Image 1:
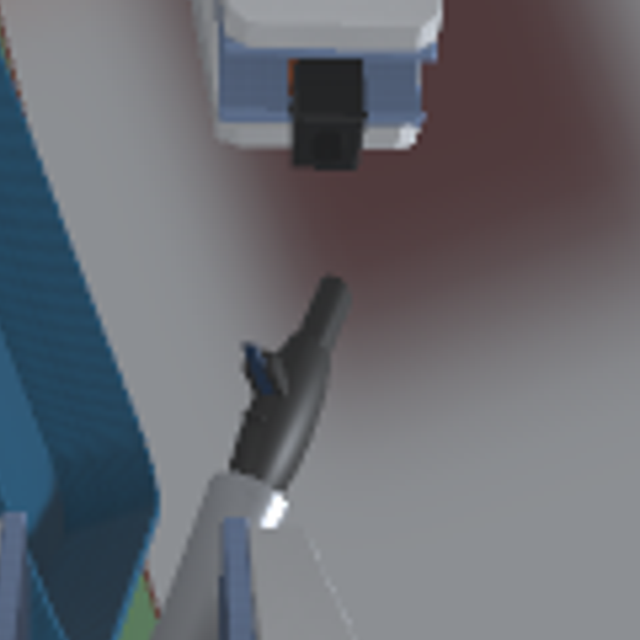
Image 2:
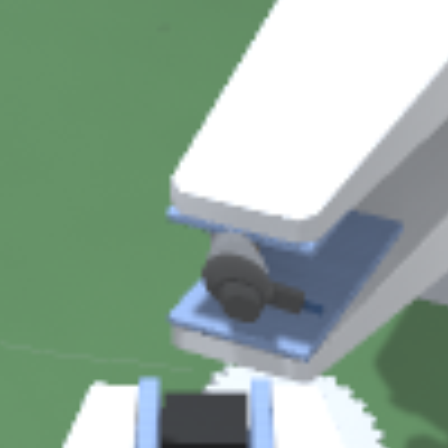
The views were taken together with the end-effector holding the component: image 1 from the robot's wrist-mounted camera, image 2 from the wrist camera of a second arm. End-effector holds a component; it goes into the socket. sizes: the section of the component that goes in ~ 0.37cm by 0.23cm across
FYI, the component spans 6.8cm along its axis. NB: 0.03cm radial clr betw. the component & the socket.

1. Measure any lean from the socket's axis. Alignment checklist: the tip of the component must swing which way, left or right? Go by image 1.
left

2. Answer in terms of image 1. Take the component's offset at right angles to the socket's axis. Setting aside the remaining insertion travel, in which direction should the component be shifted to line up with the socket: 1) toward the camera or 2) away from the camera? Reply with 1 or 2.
2

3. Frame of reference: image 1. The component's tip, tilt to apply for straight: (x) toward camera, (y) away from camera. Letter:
x
